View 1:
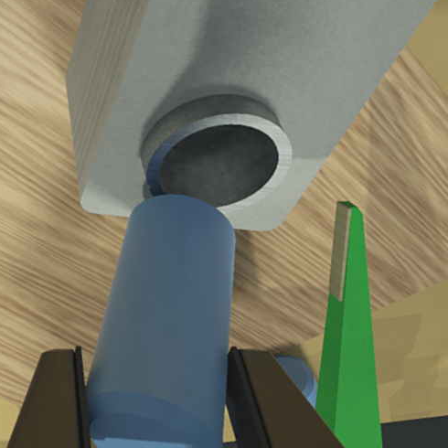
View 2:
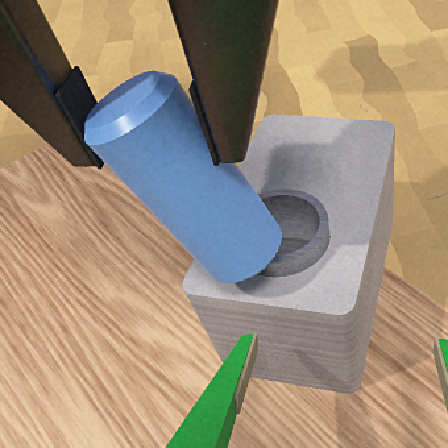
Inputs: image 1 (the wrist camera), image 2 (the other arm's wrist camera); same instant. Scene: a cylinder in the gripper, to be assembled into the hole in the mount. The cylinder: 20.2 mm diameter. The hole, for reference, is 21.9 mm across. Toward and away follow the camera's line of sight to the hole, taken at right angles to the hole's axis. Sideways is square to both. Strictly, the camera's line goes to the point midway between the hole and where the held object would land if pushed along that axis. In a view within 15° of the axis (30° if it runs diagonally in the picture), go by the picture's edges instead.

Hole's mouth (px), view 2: x=278, y=223
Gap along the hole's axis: 2.8 mm
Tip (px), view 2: x=248, y=254
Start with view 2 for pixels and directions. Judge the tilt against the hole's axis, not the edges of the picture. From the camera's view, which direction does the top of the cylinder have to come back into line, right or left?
Right
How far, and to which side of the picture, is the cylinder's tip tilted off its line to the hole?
18° to the right
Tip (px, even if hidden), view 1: x=181, y=226
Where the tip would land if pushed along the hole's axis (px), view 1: x=177, y=215
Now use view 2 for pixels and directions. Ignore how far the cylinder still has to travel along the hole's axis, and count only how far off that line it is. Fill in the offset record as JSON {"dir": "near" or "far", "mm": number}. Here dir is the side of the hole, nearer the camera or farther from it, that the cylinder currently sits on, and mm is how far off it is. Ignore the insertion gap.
{"dir": "near", "mm": 10.6}
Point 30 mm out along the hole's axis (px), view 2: x=254, y=125
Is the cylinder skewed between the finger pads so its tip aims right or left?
Right
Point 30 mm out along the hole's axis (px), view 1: x=273, y=311
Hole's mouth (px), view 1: x=217, y=168
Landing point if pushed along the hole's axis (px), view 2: x=251, y=262
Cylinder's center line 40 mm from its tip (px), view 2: x=137, y=117
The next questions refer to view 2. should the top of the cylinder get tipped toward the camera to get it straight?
yes
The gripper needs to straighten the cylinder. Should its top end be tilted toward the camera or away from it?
toward
